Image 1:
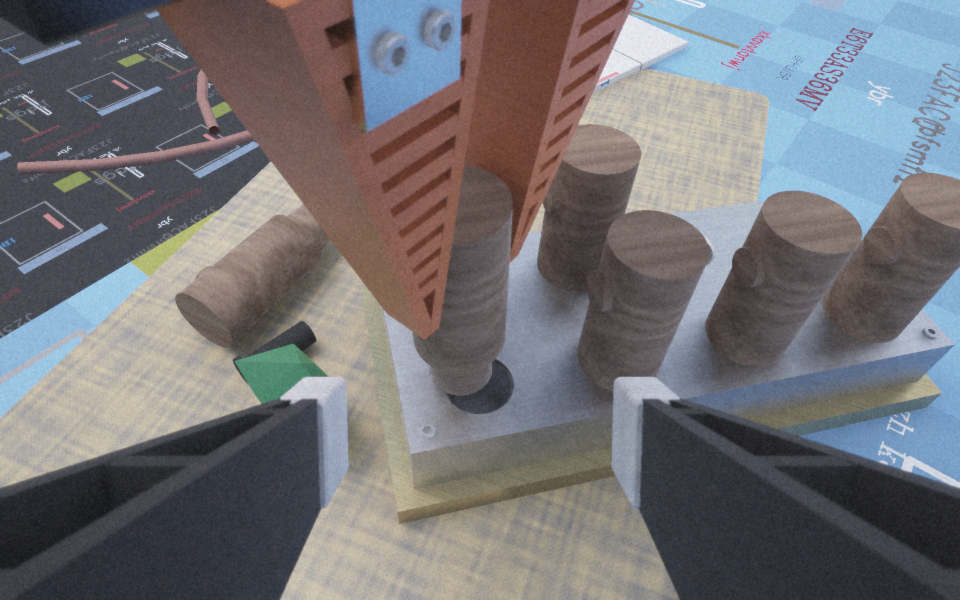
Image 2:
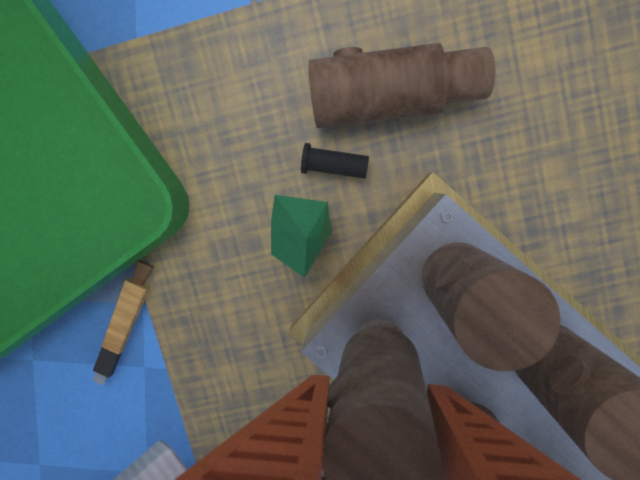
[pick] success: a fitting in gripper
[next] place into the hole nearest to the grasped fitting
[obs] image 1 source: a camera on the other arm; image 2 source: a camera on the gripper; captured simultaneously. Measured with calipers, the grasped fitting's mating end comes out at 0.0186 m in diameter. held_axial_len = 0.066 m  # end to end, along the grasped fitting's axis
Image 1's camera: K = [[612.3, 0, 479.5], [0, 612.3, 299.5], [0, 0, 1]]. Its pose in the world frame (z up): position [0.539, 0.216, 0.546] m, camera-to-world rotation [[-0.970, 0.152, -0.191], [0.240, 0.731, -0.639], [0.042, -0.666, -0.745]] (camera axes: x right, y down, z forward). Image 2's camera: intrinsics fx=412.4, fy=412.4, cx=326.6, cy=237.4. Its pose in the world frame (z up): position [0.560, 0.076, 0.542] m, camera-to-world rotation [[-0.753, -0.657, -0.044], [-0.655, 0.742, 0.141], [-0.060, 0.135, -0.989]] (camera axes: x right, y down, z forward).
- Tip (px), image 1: [461, 369]
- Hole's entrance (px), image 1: [478, 383]
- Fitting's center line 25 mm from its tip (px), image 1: [458, 318]
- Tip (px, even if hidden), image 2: [380, 342]
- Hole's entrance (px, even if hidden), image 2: [379, 357]
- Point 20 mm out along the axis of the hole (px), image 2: [383, 383]
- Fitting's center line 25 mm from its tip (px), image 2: [380, 373]
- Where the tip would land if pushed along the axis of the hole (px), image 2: [379, 341]
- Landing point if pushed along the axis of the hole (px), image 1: [460, 372]

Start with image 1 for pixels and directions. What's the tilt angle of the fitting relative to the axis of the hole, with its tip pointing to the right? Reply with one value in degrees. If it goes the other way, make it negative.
2

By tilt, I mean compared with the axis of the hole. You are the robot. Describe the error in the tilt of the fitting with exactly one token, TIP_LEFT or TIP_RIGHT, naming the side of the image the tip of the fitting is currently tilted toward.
TIP_RIGHT

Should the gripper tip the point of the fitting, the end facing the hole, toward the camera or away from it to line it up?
Toward the camera

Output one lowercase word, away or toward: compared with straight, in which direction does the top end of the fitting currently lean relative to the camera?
toward

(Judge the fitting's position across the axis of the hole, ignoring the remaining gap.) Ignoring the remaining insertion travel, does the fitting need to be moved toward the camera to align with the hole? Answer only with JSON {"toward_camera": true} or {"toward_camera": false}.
{"toward_camera": true}

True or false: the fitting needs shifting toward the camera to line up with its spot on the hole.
True

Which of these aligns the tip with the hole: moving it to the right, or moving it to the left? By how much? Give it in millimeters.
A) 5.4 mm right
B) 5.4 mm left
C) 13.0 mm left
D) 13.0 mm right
A

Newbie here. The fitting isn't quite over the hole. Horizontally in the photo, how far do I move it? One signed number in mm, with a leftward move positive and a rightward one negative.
-5.4 mm

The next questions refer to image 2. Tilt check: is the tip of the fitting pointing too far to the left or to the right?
right

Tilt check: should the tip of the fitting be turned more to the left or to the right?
left

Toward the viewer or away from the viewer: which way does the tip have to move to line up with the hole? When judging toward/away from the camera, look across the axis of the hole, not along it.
Away

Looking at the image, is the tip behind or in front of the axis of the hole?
In front
